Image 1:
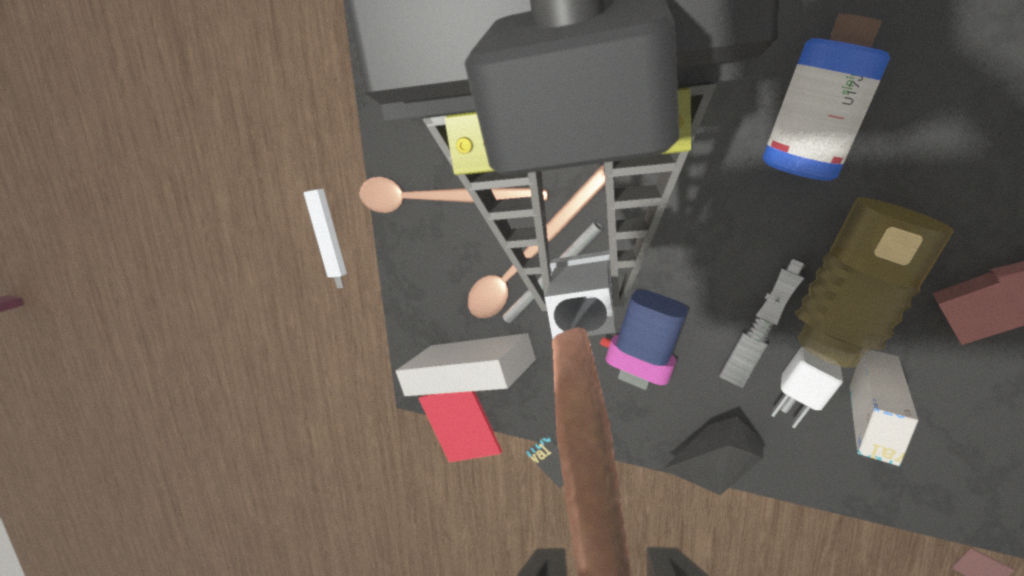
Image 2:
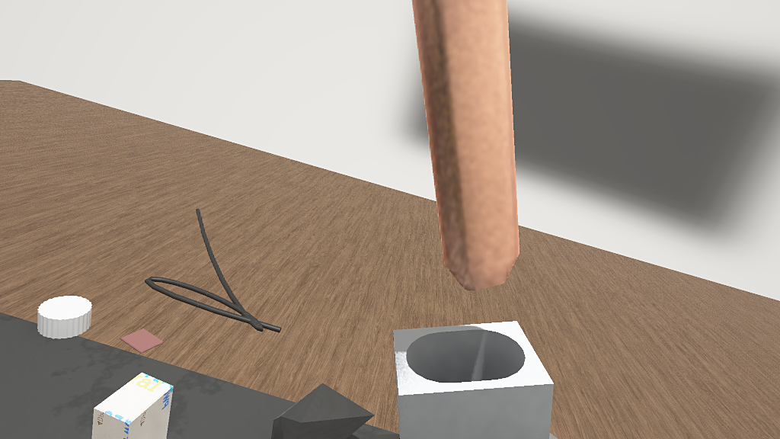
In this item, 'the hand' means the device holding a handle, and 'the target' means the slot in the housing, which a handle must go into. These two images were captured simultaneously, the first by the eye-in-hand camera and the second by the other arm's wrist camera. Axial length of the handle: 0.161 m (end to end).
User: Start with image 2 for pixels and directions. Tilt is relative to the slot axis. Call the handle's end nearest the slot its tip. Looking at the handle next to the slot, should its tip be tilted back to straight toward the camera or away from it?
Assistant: Its tip should be tilted back toward the camera.

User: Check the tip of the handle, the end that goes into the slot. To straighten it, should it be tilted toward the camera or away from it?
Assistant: Toward the camera
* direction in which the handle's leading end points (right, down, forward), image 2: [0.15, 0.92, 0.36]
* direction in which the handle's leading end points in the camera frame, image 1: [0.05, -0.23, 0.97]
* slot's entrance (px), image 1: [580, 314]
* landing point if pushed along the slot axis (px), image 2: [482, 341]

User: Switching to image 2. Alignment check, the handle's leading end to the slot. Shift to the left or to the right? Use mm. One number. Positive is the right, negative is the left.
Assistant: -2.5

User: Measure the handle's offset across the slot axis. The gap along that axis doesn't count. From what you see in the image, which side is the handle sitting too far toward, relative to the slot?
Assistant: The right
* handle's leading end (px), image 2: [483, 282]
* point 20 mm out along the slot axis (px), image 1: [577, 338]

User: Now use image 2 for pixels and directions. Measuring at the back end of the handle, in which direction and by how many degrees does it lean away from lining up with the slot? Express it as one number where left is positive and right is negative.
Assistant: +5°

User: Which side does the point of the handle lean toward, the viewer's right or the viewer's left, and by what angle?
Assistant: The viewer's right, 5°

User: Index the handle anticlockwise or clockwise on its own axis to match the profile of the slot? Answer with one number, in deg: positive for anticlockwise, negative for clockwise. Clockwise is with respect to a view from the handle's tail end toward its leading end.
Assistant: -9

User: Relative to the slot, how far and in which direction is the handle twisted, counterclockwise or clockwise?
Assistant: It's twisted 9° counterclockwise.

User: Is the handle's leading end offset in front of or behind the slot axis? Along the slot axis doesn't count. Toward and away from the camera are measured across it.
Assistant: behind

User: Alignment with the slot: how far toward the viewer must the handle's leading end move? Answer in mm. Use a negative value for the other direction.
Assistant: 3.2
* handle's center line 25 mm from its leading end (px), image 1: [574, 365]
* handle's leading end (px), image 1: [569, 335]
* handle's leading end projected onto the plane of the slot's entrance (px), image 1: [571, 323]
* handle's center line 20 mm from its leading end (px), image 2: [471, 140]
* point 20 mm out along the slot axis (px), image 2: [464, 219]
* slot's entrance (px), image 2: [464, 353]

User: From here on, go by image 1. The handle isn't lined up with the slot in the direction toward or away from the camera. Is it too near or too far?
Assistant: Too far

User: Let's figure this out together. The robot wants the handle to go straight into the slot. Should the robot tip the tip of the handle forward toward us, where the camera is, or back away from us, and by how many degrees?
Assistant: Forward toward us, 4 degrees.

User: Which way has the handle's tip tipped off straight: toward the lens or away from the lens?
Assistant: Away from the lens, by 4°.
